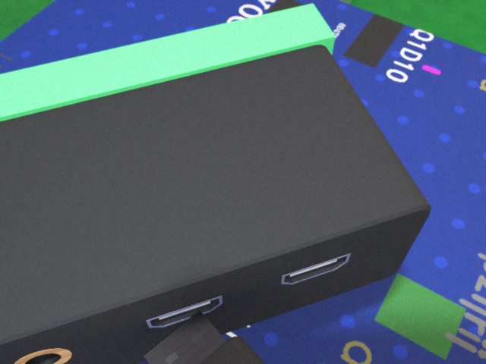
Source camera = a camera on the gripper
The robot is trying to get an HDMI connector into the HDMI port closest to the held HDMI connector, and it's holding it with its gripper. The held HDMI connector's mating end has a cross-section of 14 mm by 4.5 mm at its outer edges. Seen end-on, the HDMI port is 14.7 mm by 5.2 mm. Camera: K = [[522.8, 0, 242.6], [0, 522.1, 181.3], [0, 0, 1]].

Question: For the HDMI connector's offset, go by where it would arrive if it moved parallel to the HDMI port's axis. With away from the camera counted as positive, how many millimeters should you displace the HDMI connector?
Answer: 1.2 mm
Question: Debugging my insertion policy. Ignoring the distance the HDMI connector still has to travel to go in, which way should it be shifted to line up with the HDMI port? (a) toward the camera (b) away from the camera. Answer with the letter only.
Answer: b
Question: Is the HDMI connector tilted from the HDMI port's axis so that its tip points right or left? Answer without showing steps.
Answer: Left
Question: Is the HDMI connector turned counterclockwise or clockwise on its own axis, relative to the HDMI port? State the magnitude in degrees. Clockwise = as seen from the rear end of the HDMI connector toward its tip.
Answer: 0 degrees
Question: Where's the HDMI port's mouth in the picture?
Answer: (185, 313)
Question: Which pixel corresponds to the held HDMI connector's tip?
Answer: (172, 335)
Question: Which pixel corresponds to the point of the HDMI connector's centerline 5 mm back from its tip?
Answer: (188, 354)
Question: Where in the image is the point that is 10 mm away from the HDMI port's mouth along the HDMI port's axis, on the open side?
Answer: (199, 359)
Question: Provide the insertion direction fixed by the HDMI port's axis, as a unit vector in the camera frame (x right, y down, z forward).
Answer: [-0.33, -0.78, 0.54]
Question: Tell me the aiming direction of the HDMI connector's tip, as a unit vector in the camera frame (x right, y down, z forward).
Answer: [-0.66, -0.61, 0.44]
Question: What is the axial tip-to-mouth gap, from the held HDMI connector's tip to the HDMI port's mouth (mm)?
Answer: 4.0 mm
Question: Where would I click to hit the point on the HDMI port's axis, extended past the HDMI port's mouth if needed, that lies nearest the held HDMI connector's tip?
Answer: (191, 331)
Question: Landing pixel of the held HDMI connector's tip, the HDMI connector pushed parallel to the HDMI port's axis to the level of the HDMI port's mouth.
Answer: (167, 317)
